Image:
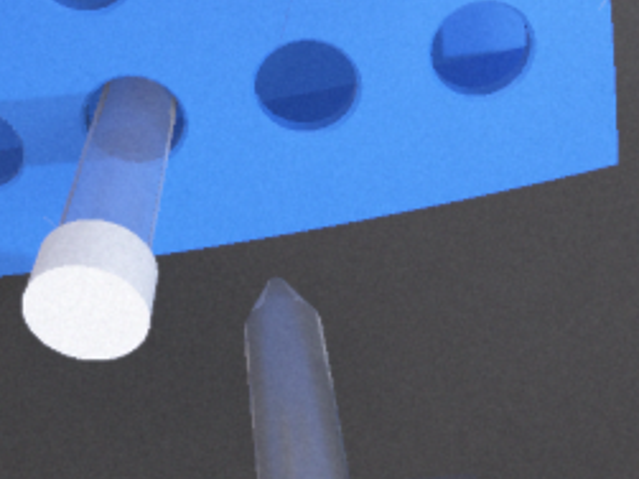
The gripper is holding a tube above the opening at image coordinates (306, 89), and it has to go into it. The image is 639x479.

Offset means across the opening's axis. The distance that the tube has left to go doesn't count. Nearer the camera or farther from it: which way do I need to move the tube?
Nearer the camera.
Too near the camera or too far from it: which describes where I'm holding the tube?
Too far from it.
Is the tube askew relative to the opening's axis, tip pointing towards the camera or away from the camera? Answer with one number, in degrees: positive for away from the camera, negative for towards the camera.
0
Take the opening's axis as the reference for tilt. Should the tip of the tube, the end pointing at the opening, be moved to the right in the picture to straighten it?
Yes
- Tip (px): (276, 283)
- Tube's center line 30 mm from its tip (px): (300, 457)
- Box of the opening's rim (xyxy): [254, 43, 357, 133]
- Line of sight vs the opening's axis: 29°
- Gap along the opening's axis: 1.2 mm
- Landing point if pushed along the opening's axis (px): (276, 278)
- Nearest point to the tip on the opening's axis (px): (306, 94)
